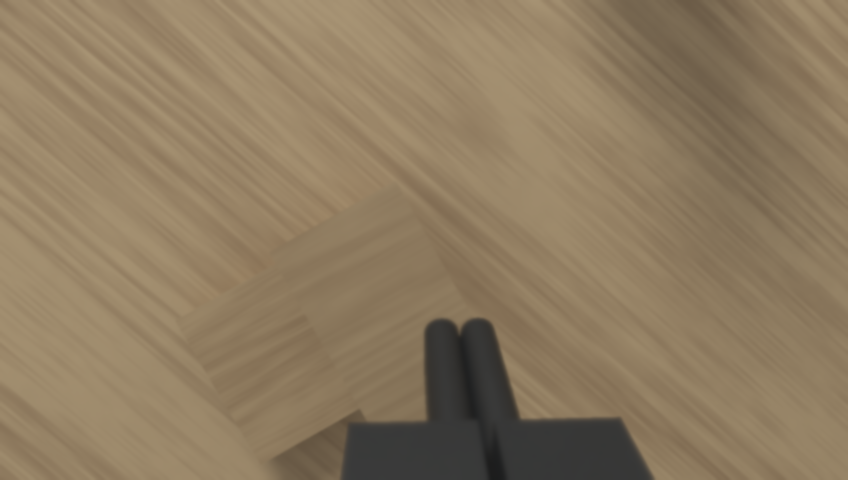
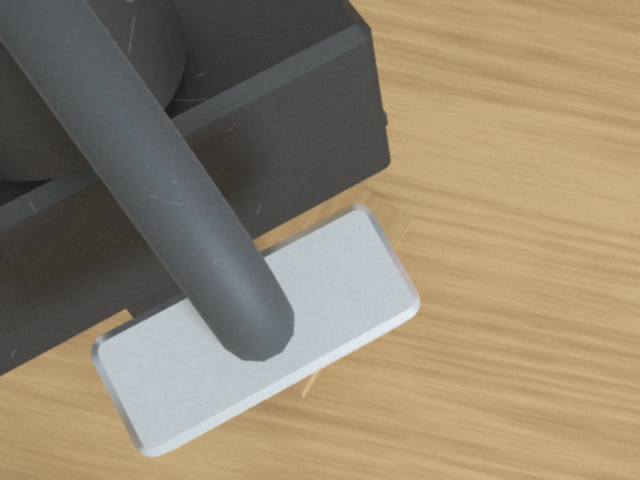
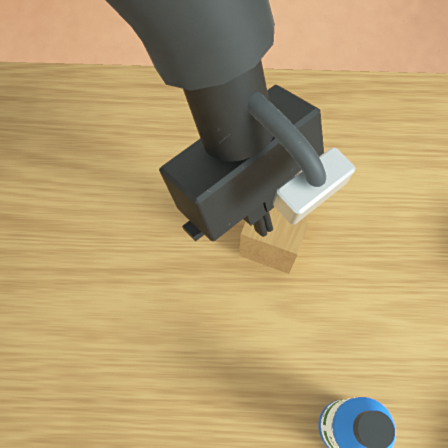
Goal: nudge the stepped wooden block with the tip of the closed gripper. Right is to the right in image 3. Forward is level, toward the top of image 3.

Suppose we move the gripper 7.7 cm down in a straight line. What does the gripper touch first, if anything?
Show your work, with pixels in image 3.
Path of the gripper's tip: (264, 230) to (258, 255)
Height above the table: 8.6 cm to 0.9 cm
After 1.5 cm, a finger hits the stepped wooden block at (256, 234).
Answer: The stepped wooden block
